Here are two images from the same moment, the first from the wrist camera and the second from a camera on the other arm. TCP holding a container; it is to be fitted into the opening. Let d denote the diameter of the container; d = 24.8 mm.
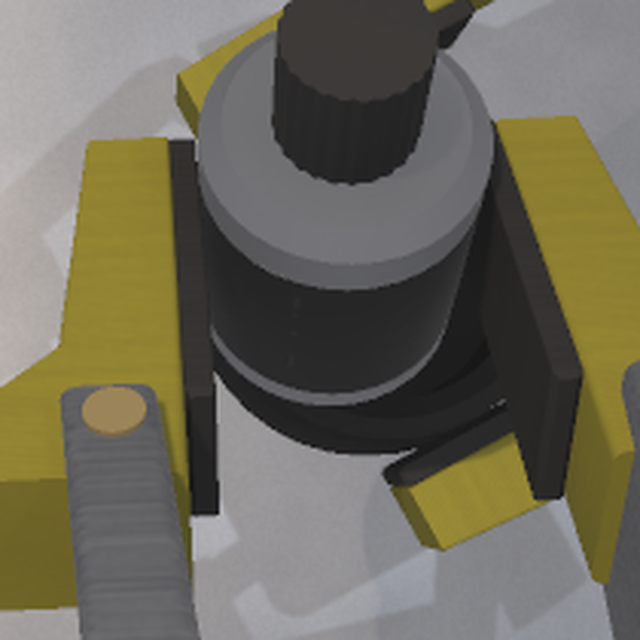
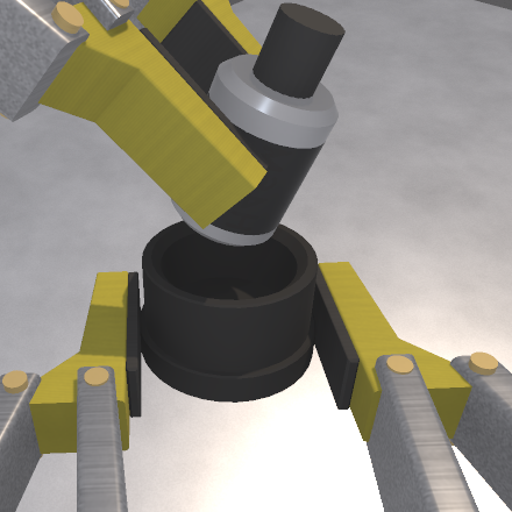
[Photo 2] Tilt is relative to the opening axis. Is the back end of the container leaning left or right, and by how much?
Right, 20.1°
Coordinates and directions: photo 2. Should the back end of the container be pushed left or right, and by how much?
Left, 20.1°
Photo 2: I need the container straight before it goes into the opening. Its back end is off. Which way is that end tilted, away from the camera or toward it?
Toward the camera.
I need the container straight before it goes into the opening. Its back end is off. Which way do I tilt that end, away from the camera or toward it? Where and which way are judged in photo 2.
Away from the camera.
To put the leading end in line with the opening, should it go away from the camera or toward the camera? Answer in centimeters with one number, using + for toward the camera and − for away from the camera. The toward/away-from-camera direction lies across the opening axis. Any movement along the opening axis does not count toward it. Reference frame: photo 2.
0.9
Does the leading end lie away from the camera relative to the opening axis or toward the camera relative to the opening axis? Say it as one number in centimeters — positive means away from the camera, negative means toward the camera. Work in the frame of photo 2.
0.9
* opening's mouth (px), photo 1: [387, 257]
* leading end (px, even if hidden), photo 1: [323, 300]
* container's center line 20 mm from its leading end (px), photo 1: [336, 199]
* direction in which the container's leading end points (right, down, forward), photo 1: [0.05, 0.50, 0.86]
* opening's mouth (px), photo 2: [228, 254]
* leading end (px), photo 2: [219, 214]
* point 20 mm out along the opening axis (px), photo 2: [231, 168]
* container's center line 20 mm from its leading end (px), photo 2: [256, 138]
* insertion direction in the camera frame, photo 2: [0.05, 0.83, 0.56]
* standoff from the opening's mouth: 0.5 cm
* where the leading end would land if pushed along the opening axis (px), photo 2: [219, 234]
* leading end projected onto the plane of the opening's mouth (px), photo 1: [318, 305]
